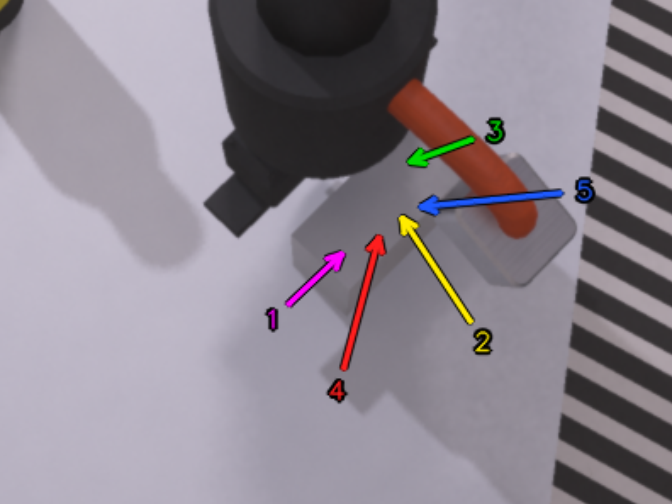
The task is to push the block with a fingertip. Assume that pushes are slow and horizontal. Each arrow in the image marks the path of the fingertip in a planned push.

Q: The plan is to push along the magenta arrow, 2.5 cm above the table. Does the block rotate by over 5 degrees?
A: No
